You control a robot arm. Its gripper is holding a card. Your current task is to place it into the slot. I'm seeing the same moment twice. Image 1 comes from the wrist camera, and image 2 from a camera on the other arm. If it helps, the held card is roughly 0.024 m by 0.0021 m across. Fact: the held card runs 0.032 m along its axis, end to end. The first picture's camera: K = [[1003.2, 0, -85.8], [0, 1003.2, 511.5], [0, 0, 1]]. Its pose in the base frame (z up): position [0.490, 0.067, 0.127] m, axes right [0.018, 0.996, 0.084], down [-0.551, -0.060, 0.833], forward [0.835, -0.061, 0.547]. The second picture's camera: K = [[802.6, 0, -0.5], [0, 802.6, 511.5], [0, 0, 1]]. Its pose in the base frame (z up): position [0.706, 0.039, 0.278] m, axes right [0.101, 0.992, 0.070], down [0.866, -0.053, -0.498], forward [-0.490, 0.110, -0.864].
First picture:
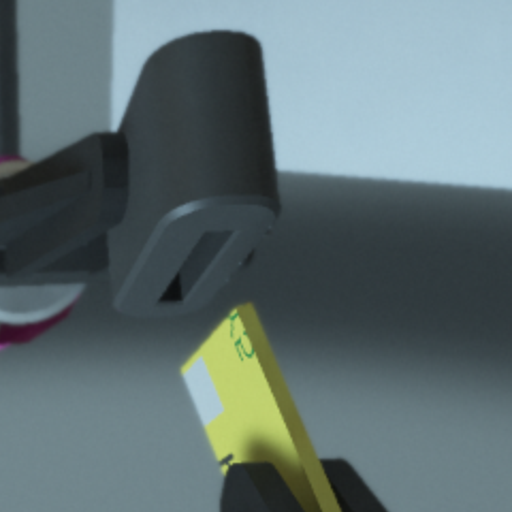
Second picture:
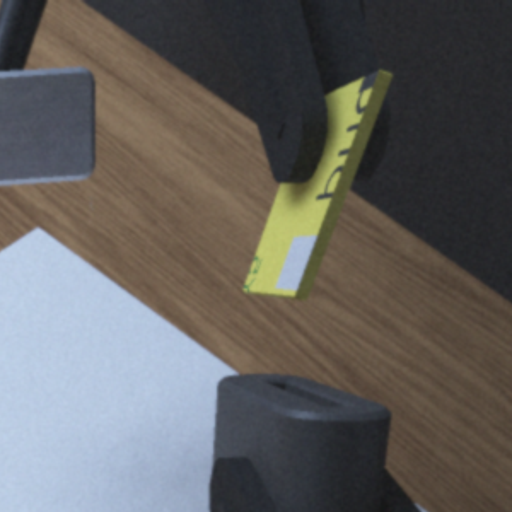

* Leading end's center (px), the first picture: (212, 338)
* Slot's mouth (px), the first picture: (193, 271)
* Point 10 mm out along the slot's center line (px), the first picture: (200, 337)
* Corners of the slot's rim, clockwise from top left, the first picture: (207, 233), (236, 232), (182, 304), (157, 305)
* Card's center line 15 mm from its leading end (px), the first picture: (256, 441)
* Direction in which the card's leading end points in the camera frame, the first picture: [-0.33, -0.93, 0.15]
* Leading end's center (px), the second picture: (271, 295)
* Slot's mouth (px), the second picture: (304, 391)
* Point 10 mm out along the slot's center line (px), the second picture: (310, 326)
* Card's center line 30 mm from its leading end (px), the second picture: (342, 102)
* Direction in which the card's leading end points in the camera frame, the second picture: [-0.27, 0.92, 0.28]
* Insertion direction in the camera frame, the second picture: [0.02, 0.95, 0.30]
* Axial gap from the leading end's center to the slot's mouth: 14.1 mm
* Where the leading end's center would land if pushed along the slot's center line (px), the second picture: (264, 381)
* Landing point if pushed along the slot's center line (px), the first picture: (202, 238)
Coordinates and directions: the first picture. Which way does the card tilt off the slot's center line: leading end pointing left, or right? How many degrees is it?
Left, 16 degrees
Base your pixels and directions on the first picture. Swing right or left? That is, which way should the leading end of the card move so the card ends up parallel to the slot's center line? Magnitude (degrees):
Right, 16 degrees
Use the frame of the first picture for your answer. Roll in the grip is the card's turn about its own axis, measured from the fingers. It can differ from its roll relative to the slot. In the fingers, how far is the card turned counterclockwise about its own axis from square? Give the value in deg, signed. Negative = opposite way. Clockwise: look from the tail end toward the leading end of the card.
0
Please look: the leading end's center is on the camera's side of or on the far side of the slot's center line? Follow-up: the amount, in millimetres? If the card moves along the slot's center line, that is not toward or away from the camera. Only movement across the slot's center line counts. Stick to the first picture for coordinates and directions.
Camera's side, 11.5 mm
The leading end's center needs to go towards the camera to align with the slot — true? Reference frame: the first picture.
No
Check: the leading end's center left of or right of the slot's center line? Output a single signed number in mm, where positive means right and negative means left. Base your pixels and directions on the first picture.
1.6
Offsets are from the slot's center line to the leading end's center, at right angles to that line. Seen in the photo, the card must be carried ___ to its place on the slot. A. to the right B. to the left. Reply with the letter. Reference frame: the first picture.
B
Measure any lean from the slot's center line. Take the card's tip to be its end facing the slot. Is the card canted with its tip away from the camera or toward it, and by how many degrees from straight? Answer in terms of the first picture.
Tip toward the camera, 6°
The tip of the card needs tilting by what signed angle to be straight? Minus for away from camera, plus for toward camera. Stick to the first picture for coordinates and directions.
-6°
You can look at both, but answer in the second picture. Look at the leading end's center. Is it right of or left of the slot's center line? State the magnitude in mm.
Left, 6.2 mm
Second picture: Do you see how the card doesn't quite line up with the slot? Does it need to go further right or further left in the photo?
It needs to go further right.
